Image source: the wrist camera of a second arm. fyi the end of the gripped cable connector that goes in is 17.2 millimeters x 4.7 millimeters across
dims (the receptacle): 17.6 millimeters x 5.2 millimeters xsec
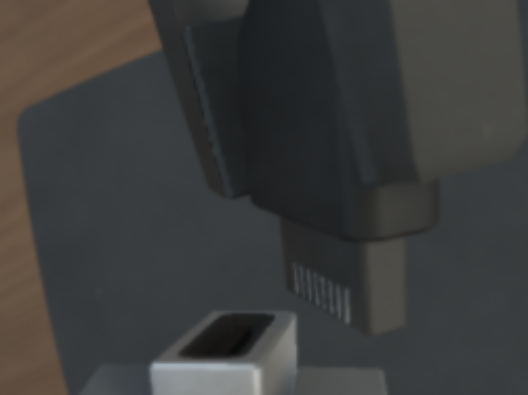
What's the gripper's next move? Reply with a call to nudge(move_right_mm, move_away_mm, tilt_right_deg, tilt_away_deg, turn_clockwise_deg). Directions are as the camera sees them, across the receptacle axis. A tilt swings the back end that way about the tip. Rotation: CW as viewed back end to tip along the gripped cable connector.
nudge(-11.6, 2.0, 5, 10, 35)

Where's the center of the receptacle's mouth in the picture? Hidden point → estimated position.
(231, 333)

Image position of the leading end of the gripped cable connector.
(341, 305)

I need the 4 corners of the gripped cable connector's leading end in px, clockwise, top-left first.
(283, 289), (320, 279), (410, 326), (368, 339)

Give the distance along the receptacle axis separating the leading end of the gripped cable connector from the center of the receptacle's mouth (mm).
3.2 mm

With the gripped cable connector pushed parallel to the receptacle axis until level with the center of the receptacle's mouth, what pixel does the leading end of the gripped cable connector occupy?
(341, 335)

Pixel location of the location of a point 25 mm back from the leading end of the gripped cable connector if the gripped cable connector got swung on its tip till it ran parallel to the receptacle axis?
(346, 62)
